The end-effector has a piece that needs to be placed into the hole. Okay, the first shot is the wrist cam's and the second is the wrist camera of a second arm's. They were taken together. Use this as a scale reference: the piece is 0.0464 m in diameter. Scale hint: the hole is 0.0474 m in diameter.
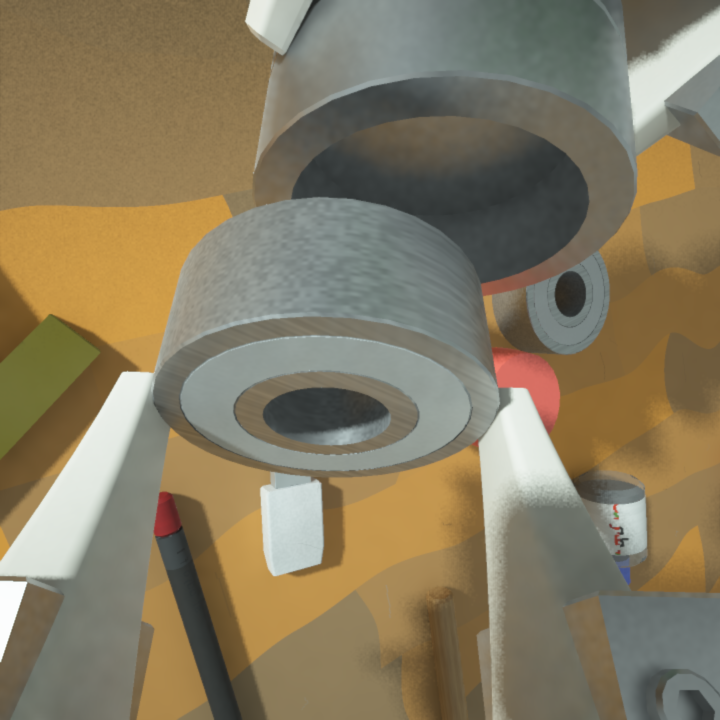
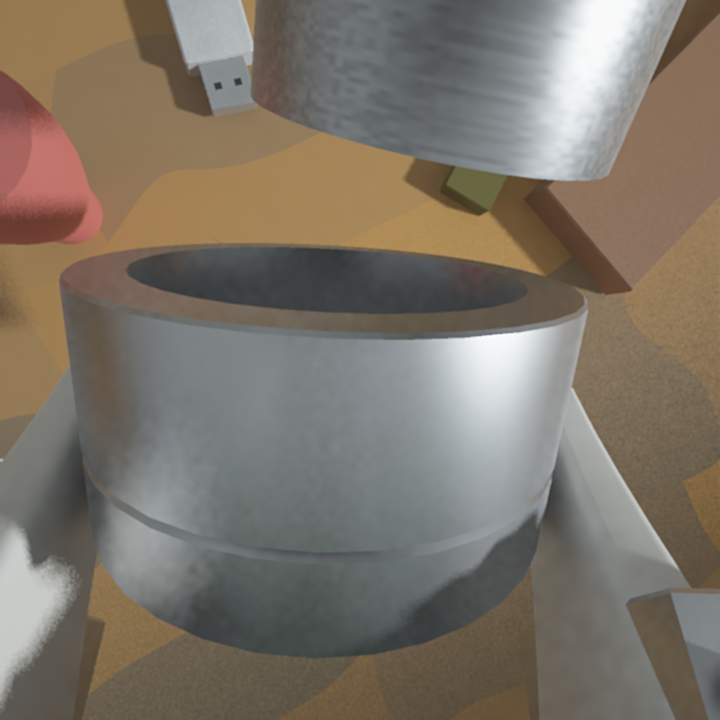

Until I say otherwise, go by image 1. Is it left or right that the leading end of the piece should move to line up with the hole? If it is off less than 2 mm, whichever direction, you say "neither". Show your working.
Leading end at (331, 318), hole at (432, 224)
Gap along the axis ≈ 18.1 mm
Pushed straight in, it lands at (341, 218)
Its miss has a component of 90.9 px left
Scale that way ≈ 6.0 px/mm
Offset = 90.9 / 6.0 = 15.2 mm
=> right
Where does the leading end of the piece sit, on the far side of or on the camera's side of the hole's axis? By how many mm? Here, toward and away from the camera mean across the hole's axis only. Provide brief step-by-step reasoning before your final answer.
Image 1: leading end at (331, 318), hole at (432, 224)
Image 2: leading end at (429, 125), hole at (331, 269)
Let g be the gap along the axis, d the offset away from image 1's camera, and s the offset to the right in image 1
s ≈ -15.2 mm
In image 1 it looks 14.2 mm out along the axis: 0.84 g + 0.54 d + 0.06 s = 14.2
In image 2 it looks 12.0 mm across the axis (right is positive): -0.63 d - 0.78 s = 12.0
Solving: g = 18.1 mm, d = -0.2 mm
=> camera's side, 0.2 mm
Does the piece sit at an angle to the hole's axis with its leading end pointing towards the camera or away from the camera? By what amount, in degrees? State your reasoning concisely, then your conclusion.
If it were straight, the piece would be seen about 68° from end-on
It's seen about 52° from end-on
Its back end leans 68 - 52 = 16° towards the camera, so its leading end points away from the camera
=> away, 16°
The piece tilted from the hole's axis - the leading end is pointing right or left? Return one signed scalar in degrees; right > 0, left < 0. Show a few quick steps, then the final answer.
Leading end at (331, 318)
10 mm back along its center line: (328, 372)
If it were straight, that would be at (324, 379)
The difference has a component of 5.1 px right
At about 6.7 px/mm, that's 5.1 / 6.7 = 0.8 mm
Its back end leans asin(0.8 / 10) = 5° that way, so its leading end points left
=> -5
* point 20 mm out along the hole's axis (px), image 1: (427, 337)
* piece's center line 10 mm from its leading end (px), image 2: (450, 36)
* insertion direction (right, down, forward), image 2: [-0.06, 0.94, 0.33]
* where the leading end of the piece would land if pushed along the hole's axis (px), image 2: (415, 264)
